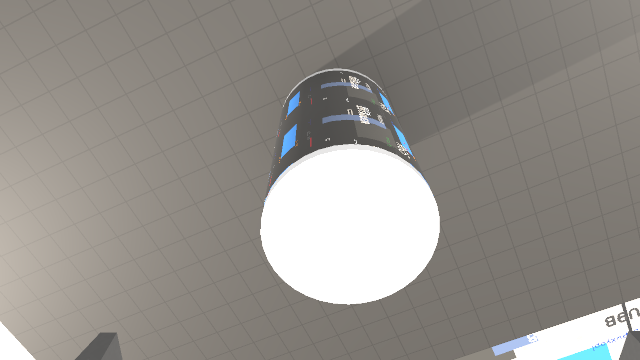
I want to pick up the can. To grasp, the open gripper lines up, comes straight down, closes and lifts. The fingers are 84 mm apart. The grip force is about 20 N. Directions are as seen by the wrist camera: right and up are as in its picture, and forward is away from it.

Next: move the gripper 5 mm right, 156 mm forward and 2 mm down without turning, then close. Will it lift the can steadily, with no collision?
No.
